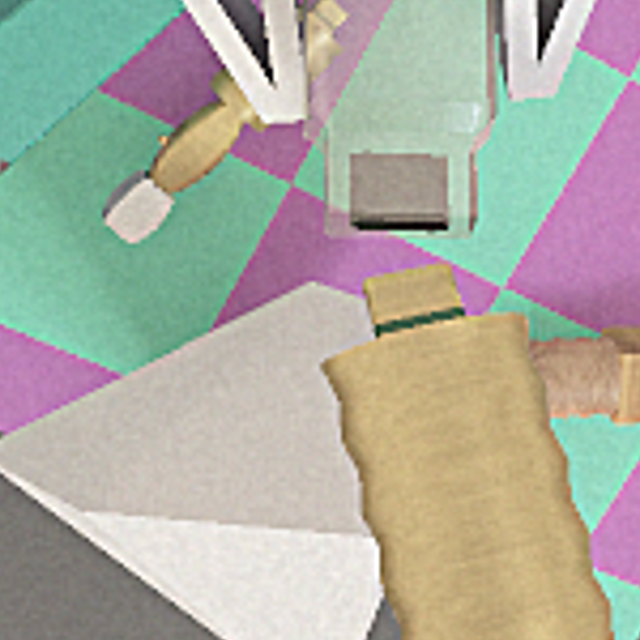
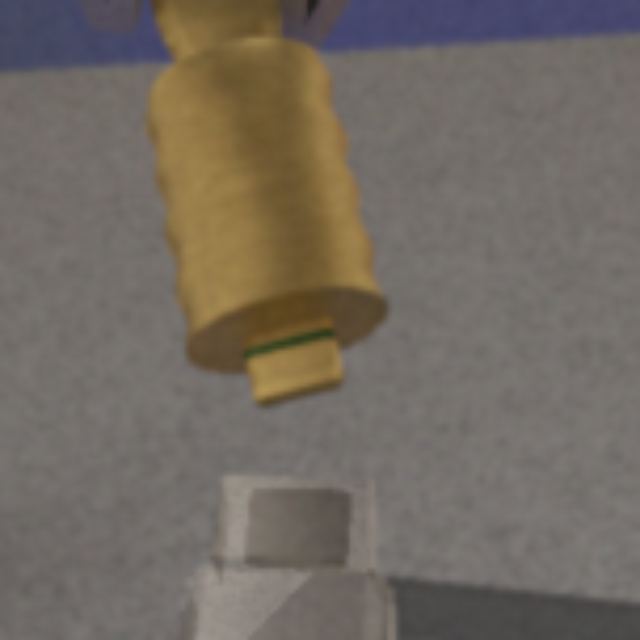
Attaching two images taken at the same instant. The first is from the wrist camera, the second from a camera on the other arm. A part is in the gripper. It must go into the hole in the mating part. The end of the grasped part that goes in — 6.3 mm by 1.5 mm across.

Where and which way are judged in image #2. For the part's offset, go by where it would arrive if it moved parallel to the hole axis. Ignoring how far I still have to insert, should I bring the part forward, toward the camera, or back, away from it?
I should bring it back.
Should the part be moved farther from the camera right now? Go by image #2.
Yes
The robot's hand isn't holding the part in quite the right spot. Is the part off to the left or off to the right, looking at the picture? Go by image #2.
It's off to the left.
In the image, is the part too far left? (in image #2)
Yes
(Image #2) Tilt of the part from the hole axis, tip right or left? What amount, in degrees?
right, 15 deg
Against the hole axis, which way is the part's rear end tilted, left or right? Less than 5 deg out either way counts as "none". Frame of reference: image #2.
left
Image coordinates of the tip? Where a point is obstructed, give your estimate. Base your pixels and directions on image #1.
[405, 272]
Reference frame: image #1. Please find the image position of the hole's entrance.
[400, 225]
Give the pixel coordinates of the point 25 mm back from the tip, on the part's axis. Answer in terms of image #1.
[507, 633]
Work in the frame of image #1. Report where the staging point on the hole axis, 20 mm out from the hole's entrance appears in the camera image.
[402, 507]
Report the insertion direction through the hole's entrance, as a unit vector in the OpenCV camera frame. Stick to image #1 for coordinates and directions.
[-0.03, -0.98, 0.20]
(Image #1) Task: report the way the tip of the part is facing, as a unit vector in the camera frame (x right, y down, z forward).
[-0.28, -0.95, 0.15]
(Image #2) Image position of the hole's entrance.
[301, 495]
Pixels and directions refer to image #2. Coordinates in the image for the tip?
[300, 393]
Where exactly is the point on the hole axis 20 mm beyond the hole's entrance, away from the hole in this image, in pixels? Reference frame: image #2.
[321, 249]
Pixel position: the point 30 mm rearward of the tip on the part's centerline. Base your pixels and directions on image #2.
[228, 56]
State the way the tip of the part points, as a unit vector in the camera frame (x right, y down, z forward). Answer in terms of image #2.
[0.17, 0.83, -0.53]
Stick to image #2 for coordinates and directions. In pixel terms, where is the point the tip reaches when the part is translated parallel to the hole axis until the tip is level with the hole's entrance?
[294, 459]
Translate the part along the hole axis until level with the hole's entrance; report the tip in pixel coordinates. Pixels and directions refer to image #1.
[405, 201]
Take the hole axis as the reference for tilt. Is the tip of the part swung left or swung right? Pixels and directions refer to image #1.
It's swung left.
